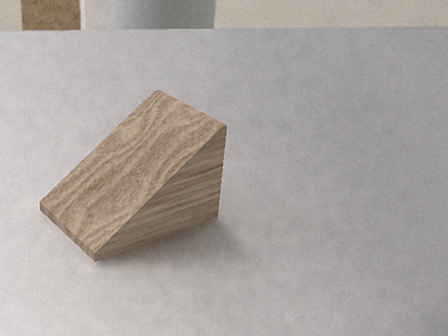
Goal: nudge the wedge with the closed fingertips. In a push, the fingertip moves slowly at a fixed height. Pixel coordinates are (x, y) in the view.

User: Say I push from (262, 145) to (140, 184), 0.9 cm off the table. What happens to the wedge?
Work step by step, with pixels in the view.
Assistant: In the view, it goes mostly left.
The center of mass is at (145, 178).
The push's line passes through the center of mass.
Pushing left, through the center of mass, slides it with almost no turn.
Answer: It slides along with almost no turn.
